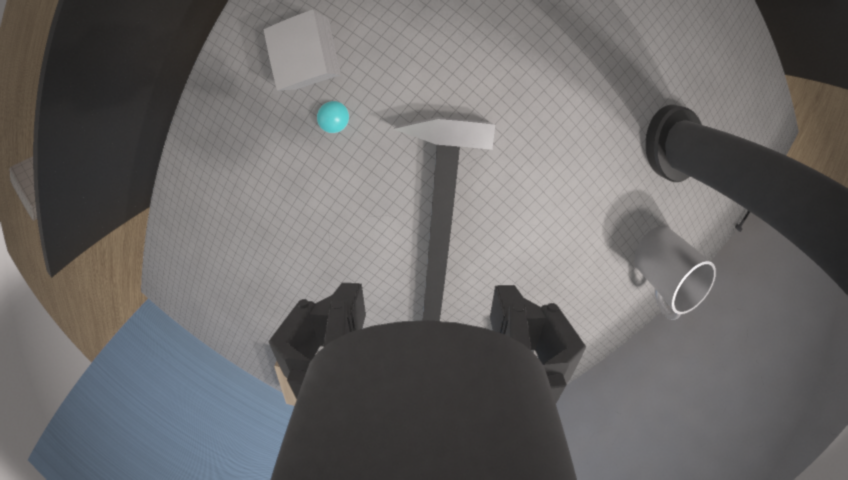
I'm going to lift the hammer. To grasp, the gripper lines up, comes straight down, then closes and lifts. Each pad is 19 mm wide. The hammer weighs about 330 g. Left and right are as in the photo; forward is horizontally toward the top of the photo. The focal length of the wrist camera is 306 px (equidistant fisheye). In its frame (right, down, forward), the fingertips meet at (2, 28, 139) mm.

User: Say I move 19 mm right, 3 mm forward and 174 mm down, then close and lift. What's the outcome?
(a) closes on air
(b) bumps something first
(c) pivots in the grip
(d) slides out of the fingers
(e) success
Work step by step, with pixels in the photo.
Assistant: Open fingertips: (418, 183) and (479, 184)
Their height above the table: 8 mm
Way in: clear.
The fingers overlap it by 9 mm from their tips.
Width at the pads: 20 mm
Once gripped, the pads press on it head-on.
Weight: about 330 g
Center of mass: (450, 152), 31 mm horizontally from the middle of where it's gripped
The pads can hold that.
Answer: e

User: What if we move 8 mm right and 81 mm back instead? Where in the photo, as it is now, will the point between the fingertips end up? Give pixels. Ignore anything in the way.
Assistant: (439, 397)

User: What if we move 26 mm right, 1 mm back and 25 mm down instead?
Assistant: (477, 274)

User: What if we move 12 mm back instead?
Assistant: (427, 319)

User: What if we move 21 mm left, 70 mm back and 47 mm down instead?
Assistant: (398, 334)
